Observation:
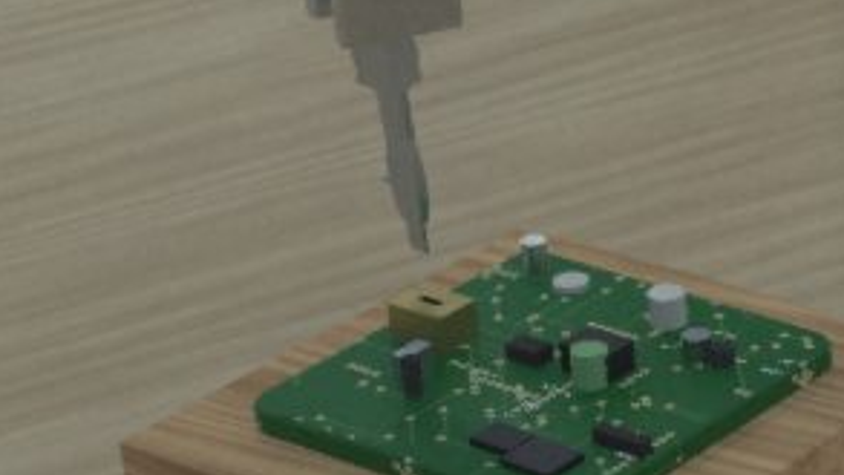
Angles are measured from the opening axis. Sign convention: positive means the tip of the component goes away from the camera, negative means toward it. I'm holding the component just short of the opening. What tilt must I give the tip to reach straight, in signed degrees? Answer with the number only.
-9

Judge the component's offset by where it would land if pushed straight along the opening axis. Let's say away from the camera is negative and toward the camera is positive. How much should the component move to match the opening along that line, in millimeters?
+6.7 mm

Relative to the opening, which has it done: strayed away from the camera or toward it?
away

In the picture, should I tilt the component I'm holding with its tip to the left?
Yes

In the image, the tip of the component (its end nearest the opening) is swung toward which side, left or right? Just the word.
right

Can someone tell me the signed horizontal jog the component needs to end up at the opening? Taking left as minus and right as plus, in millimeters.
+0.9 mm
